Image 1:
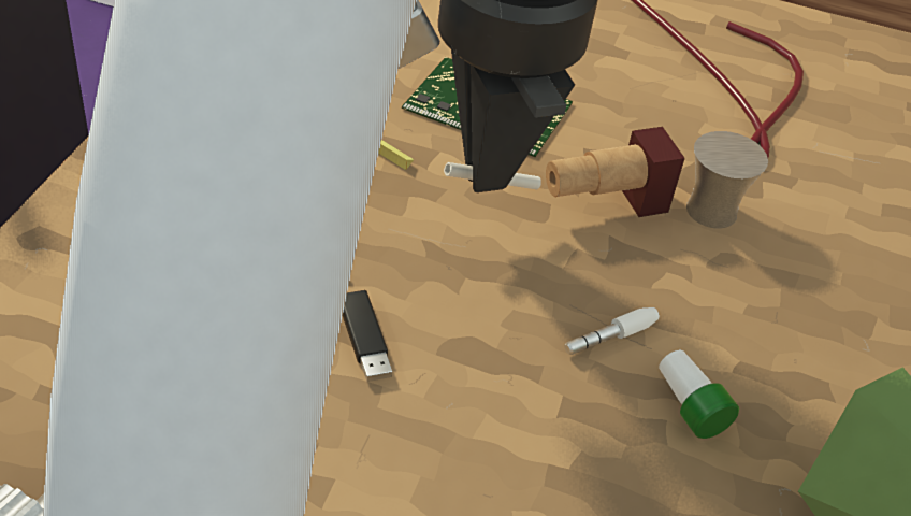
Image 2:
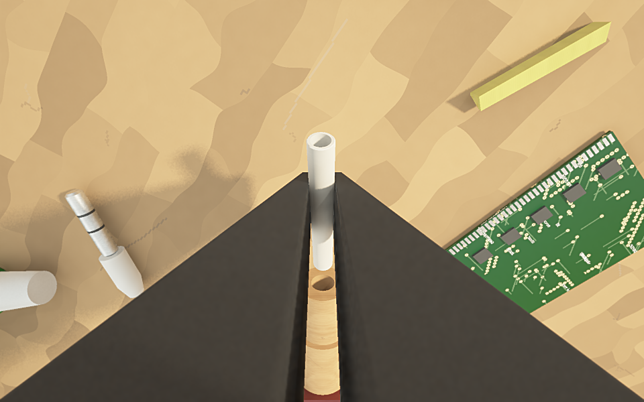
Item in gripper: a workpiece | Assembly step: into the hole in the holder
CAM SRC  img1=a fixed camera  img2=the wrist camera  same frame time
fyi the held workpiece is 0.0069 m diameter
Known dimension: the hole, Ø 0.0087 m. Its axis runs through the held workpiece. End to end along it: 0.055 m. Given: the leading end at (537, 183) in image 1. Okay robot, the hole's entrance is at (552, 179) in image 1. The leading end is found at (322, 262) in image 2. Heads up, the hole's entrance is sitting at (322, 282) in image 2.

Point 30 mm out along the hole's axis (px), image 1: (499, 187)
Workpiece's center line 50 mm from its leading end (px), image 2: (321, 156)
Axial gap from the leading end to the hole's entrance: 9 mm
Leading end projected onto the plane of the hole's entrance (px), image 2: (322, 280)
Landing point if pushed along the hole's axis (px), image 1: (552, 180)

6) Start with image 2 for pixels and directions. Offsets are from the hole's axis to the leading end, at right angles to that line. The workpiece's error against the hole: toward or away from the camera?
Away

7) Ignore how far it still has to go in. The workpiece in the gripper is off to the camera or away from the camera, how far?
Away from the camera, 1 mm.

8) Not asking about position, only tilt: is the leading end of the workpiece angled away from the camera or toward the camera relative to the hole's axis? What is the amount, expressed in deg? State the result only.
Away, 20°

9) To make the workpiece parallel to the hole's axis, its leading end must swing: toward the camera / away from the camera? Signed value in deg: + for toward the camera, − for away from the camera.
20
